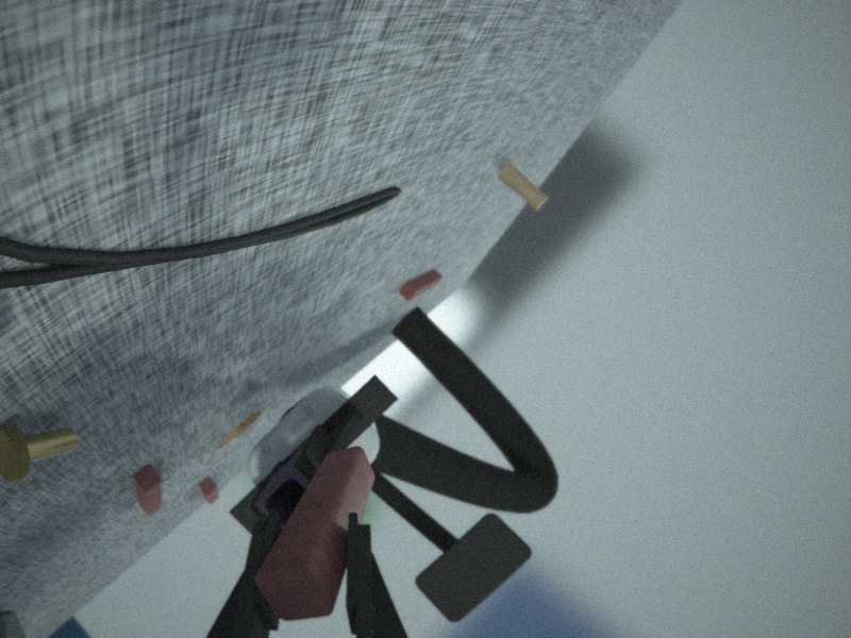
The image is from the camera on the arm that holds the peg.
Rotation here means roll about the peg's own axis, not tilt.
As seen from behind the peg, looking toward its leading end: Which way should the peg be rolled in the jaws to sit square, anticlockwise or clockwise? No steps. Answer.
clockwise

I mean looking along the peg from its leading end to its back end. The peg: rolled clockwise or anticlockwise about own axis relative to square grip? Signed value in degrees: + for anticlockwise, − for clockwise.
-21

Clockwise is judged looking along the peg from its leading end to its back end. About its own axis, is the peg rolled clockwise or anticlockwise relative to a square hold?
clockwise
